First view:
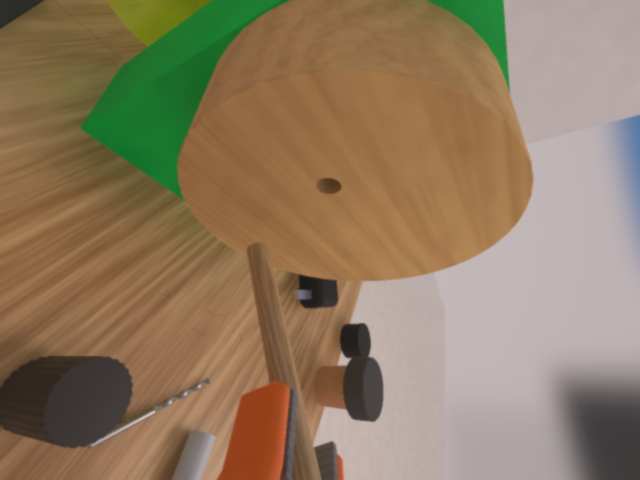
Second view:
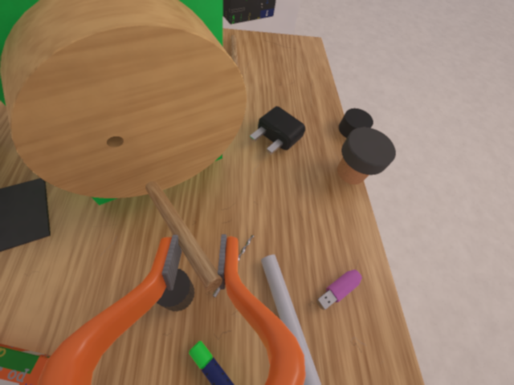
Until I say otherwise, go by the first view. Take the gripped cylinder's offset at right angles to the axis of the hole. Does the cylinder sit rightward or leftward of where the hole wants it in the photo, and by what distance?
Leftward, 19.1 mm
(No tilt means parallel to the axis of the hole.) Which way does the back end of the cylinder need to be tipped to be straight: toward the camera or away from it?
The back end needs to be tipped away from the camera.
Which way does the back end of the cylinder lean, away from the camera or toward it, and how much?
Toward the camera, 9 degrees.
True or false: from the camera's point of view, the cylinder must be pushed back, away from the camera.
False
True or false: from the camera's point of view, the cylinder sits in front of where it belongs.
False
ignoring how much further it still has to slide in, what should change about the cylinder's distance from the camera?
make it closer
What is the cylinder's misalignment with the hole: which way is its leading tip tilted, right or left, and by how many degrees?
Left, 20 degrees
